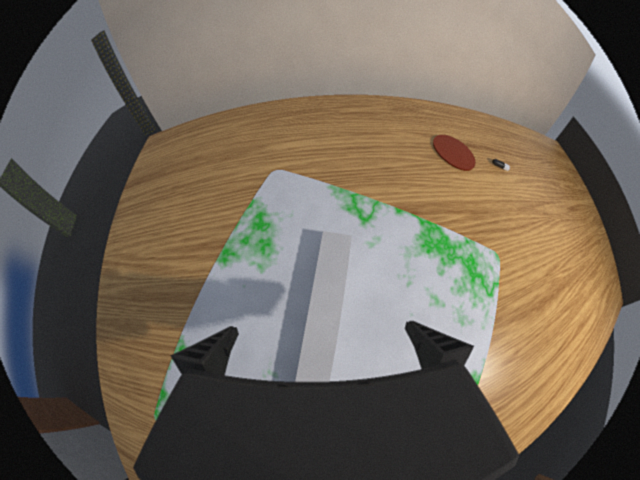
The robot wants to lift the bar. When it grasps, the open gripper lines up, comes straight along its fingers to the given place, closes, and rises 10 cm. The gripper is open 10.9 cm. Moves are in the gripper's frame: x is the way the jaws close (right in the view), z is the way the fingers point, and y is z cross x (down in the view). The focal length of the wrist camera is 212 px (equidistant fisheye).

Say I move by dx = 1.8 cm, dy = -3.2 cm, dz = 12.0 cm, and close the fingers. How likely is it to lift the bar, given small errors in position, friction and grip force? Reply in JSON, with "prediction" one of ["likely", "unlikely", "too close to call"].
{"prediction": "too close to call"}

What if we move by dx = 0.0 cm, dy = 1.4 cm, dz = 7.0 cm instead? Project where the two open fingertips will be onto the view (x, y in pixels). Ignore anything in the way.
[263, 295] and [377, 291]

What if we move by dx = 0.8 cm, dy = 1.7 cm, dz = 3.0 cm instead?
[263, 323] and [398, 317]

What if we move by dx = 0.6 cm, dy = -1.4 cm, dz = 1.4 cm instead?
[248, 300] and [408, 294]

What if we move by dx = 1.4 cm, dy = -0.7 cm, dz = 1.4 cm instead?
[261, 310] and [417, 303]

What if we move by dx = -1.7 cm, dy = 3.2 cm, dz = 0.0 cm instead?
[228, 360] and [375, 360]

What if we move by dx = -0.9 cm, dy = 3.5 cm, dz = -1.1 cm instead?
[234, 374] and [388, 372]

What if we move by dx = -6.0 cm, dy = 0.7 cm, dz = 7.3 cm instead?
[209, 285] and [314, 286]
